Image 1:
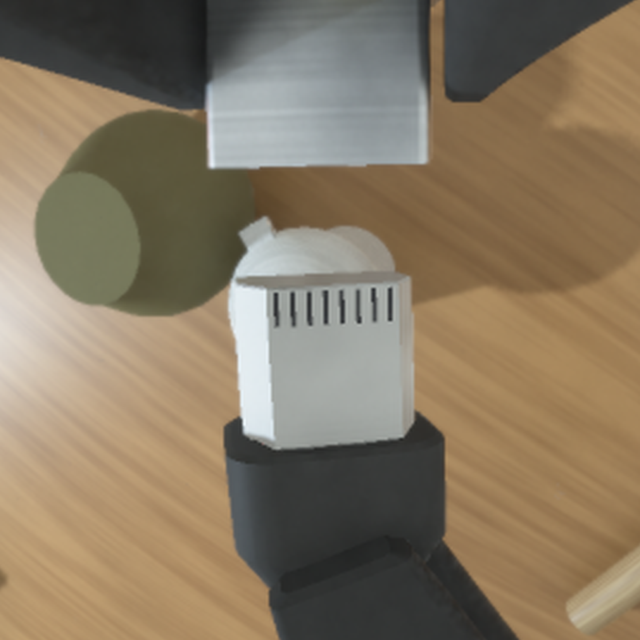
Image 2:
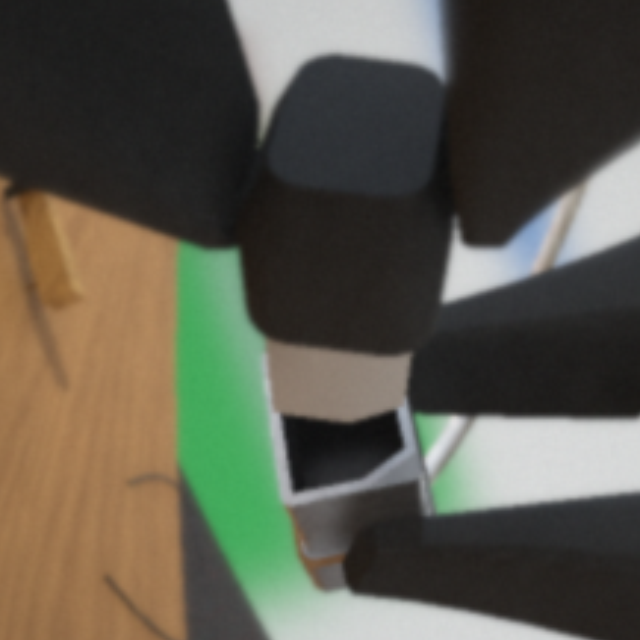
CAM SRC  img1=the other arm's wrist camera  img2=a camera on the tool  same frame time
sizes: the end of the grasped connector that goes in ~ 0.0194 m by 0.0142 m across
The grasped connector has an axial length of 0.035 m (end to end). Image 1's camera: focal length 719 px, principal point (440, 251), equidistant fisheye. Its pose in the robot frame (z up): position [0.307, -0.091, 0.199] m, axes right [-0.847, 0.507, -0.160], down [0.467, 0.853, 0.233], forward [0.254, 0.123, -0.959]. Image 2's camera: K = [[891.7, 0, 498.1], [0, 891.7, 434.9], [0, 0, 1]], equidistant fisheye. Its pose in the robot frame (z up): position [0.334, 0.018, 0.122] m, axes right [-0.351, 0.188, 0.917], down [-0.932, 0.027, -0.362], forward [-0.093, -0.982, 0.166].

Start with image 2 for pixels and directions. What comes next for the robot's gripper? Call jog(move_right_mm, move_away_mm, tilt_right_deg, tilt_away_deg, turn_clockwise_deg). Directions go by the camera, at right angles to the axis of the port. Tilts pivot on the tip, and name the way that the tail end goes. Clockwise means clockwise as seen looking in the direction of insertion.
jog(-3.1, -0.4, -8, 1, -17)
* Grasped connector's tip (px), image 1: (322, 278)
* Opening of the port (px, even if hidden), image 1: (328, 159)
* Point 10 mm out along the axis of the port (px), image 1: (330, 247)
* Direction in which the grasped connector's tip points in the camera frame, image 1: [-0.02, -1.00, -0.06]
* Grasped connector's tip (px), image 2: (349, 348)
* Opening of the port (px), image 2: (338, 412)
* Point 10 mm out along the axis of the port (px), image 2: (327, 371)
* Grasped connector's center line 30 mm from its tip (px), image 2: (357, 160)
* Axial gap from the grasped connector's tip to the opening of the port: 12.9 mm
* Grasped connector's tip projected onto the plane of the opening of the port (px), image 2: (361, 403)
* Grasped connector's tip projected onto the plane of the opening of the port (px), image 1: (318, 161)
